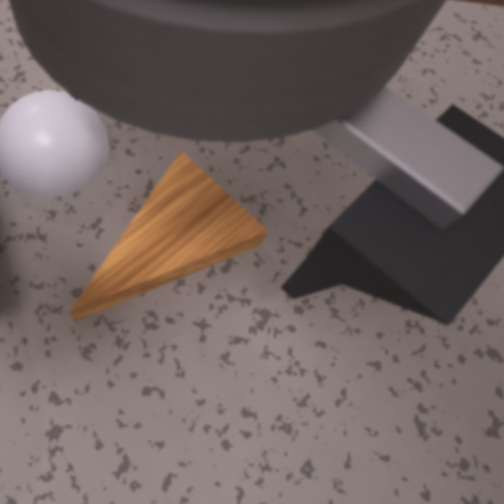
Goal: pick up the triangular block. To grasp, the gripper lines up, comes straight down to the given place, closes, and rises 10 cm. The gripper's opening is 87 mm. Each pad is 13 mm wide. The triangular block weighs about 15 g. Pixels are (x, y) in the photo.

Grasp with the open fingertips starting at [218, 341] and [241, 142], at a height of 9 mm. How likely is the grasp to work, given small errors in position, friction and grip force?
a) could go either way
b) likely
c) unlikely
a
